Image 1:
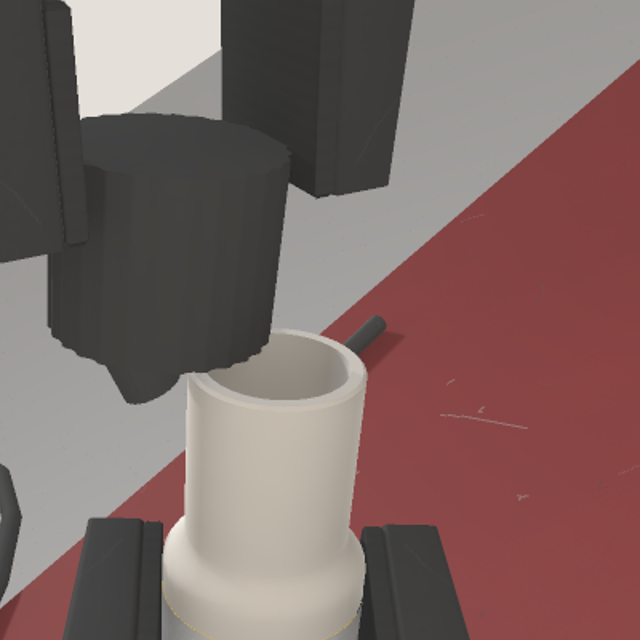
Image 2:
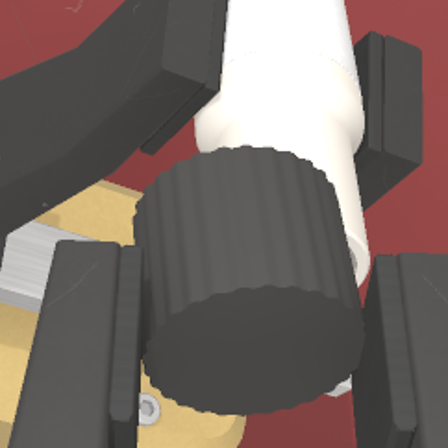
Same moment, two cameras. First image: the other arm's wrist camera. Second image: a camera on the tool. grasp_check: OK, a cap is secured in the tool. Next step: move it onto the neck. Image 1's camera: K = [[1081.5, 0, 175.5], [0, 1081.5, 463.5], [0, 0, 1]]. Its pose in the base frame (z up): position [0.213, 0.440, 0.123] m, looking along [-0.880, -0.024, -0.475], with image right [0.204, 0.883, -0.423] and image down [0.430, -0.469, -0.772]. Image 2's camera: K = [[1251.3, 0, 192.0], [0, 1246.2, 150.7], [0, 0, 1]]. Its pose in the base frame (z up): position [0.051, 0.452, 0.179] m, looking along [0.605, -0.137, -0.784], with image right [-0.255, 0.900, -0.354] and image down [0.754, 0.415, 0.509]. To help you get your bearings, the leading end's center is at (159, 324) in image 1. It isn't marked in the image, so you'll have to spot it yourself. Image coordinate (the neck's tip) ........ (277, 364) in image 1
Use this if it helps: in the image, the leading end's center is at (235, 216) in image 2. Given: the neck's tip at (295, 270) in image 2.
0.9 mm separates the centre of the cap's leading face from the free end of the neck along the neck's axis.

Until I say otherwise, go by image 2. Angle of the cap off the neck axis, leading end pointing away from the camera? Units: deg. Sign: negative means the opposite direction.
-1

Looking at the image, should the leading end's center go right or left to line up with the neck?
right

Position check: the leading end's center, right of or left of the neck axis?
left

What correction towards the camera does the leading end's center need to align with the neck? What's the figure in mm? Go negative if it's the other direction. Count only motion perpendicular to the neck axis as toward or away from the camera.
-10.0

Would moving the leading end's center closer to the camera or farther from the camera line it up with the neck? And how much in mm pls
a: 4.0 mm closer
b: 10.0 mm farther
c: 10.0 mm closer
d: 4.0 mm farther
b

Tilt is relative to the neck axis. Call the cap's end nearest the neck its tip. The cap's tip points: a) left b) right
a
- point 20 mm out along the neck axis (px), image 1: (294, 119)
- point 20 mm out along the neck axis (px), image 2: (316, 447)
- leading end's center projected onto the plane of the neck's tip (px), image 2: (235, 209)
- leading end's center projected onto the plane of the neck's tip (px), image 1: (159, 334)

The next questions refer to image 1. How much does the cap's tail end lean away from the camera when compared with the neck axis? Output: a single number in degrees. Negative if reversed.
+1
